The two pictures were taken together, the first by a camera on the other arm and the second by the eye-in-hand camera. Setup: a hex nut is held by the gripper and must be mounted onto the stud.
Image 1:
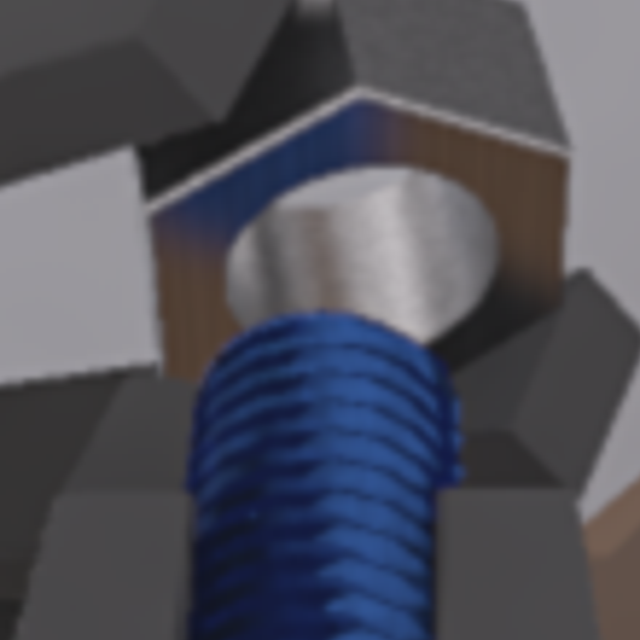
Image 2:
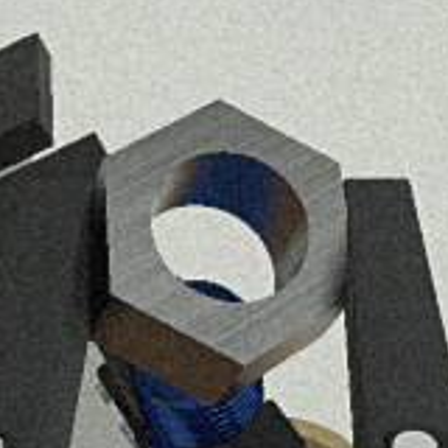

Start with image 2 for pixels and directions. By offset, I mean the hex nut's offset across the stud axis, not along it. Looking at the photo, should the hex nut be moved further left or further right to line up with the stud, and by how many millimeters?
Further left, 2.6 mm
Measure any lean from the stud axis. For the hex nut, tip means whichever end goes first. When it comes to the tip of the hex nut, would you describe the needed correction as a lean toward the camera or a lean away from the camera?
Toward
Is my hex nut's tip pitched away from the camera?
Yes.
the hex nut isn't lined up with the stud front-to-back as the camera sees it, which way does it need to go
forward, toward the camera
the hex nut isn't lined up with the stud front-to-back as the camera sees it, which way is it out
back, away from the camera
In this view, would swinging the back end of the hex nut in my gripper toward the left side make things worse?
No
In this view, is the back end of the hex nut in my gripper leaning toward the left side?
No
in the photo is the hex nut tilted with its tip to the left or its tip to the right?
left
